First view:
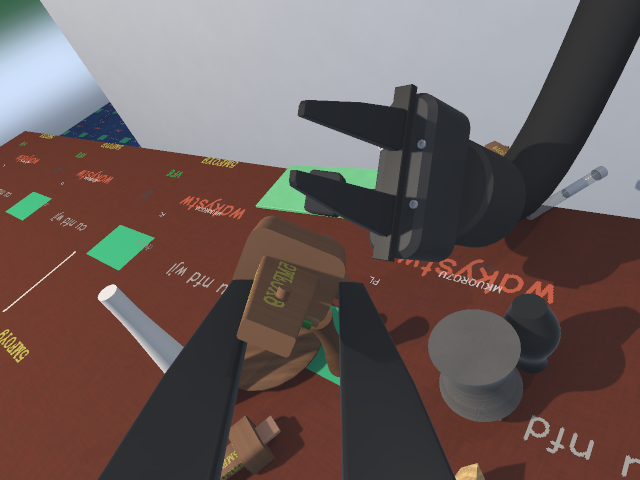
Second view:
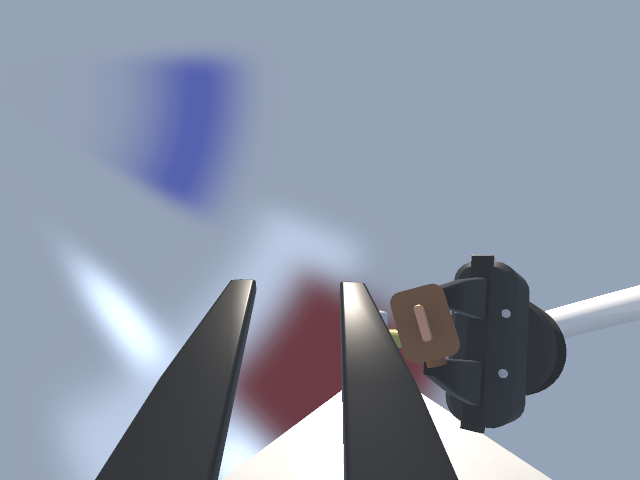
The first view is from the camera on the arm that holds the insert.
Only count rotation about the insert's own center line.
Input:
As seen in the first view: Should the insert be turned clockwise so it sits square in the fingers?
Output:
No
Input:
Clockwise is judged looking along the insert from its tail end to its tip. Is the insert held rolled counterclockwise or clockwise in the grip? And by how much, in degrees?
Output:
Clockwise, 21.3°
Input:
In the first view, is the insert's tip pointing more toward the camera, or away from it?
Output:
Away
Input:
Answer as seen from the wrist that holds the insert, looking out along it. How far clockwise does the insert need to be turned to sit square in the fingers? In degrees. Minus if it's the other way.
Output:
-21.3
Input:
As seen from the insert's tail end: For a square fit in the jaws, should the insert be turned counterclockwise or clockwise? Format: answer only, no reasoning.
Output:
Counterclockwise
